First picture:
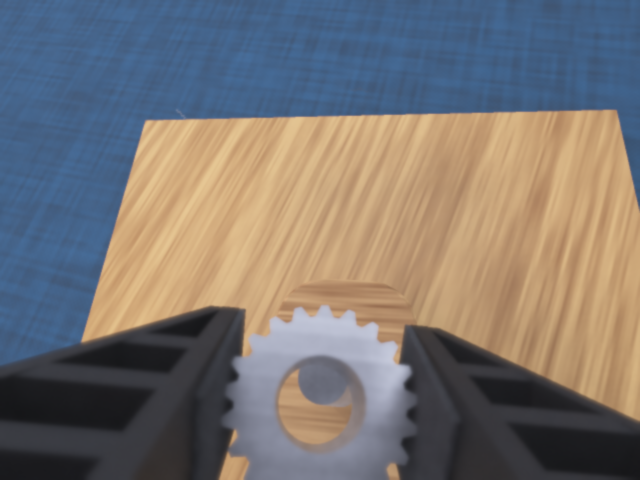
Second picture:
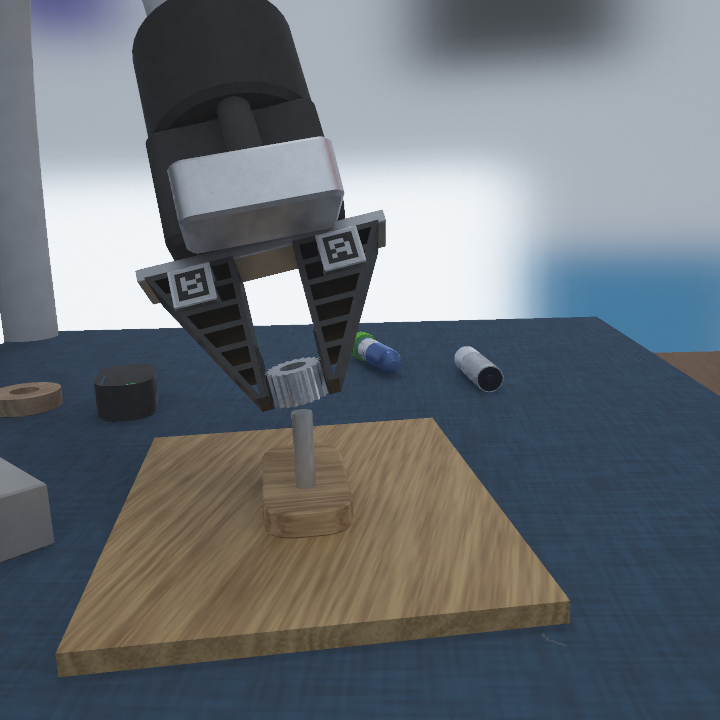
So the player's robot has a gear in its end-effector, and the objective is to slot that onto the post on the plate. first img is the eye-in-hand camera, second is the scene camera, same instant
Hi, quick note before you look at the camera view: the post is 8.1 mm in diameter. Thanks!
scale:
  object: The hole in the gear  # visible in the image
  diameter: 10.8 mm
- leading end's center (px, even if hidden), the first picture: [315, 403]
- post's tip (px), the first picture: [322, 377]
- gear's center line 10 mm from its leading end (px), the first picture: [319, 402]
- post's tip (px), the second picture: [301, 412]
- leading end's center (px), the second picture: [300, 397]
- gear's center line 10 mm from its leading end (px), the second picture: [294, 373]
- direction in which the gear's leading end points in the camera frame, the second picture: [0.23, 0.94, 0.24]
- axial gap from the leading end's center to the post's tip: 5 mm
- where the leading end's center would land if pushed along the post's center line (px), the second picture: [301, 409]
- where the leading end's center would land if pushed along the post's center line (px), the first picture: [320, 403]
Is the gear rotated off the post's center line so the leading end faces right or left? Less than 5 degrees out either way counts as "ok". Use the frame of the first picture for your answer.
left
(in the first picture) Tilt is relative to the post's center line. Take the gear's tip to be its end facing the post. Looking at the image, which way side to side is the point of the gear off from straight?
Left
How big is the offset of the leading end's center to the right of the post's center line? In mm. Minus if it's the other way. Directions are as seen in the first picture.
0
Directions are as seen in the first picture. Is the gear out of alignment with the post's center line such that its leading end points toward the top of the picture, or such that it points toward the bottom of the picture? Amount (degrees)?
1 degree up
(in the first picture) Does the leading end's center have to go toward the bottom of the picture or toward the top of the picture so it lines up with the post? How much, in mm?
4 mm up
